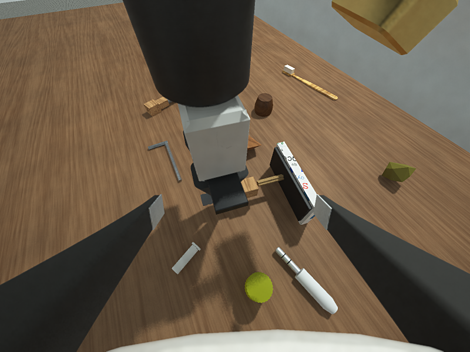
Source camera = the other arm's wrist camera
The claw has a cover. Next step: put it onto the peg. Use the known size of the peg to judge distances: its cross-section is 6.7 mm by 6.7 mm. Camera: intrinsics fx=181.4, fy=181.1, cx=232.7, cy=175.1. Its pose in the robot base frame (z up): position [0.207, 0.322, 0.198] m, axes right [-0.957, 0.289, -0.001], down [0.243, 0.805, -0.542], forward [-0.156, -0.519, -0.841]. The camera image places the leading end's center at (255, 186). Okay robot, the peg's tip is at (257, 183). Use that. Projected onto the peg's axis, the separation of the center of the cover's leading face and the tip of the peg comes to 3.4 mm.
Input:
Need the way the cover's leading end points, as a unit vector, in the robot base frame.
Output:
[-1.00, 0.00, 0.00]
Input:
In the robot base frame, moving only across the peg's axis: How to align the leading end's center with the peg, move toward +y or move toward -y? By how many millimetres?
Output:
-y, 1.7 mm
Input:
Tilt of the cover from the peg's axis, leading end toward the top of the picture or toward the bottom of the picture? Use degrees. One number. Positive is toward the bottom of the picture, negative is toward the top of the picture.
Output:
0
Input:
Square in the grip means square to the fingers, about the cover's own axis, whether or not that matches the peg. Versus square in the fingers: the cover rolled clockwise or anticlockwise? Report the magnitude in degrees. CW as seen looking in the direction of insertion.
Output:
Hard to tell from this view: probably between 26° clockwise and 5° anticlockwise. A closer look or another angle would help.
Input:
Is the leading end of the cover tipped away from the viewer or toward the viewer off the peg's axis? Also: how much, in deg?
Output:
0°
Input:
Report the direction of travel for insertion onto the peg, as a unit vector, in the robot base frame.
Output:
[-1.00, 0.00, 0.00]
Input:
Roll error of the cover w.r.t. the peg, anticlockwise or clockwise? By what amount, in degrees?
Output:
Can't tell exactly from this view: somewhere between 25° clockwise and 7° anticlockwise. A closer look or another angle would help.
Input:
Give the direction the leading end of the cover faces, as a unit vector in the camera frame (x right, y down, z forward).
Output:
[0.96, -0.24, 0.16]
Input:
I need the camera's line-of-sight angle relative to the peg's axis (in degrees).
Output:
74°
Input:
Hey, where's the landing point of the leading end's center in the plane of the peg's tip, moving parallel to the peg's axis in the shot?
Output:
(258, 185)
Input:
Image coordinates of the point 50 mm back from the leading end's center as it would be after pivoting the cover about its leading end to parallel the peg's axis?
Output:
(213, 197)
